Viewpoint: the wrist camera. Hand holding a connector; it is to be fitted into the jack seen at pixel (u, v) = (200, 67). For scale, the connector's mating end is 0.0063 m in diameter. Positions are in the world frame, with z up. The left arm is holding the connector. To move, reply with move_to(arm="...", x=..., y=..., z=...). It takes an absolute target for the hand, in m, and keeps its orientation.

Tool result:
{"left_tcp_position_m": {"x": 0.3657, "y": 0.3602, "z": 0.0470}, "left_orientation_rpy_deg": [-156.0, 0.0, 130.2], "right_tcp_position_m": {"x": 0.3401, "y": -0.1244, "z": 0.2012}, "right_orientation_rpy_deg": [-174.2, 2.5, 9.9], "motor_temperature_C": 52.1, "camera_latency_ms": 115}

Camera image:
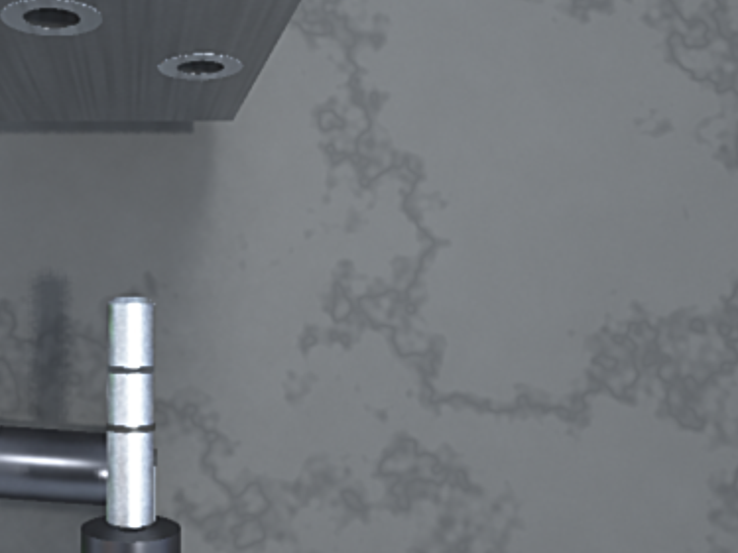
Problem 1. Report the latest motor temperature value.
52.1 C
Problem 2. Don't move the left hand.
move_to(arm="left", x=0.3657, y=0.3602, z=0.0470)
